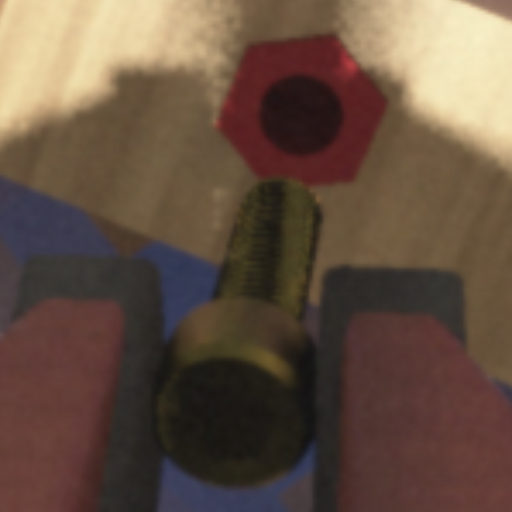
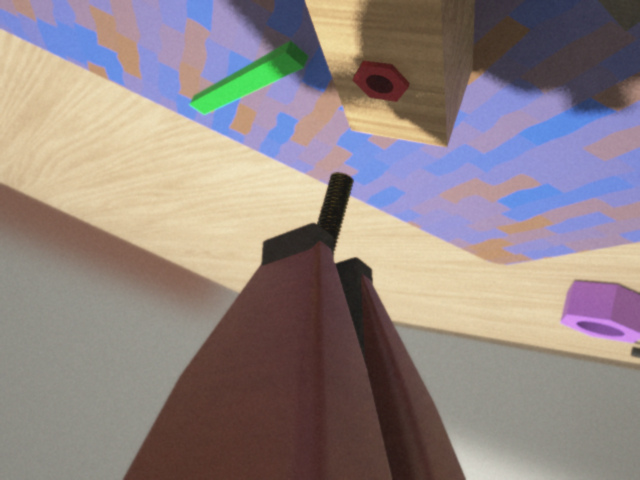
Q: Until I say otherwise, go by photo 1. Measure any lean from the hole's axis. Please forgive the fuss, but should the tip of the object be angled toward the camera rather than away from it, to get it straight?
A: No
